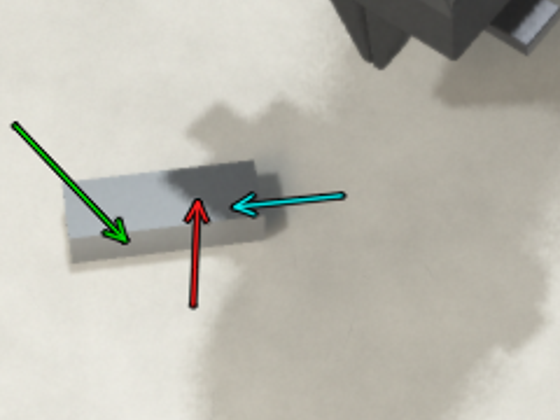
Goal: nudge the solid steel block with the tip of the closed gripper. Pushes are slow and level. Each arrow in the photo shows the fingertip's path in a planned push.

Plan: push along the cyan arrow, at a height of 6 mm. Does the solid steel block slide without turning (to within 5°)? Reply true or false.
true
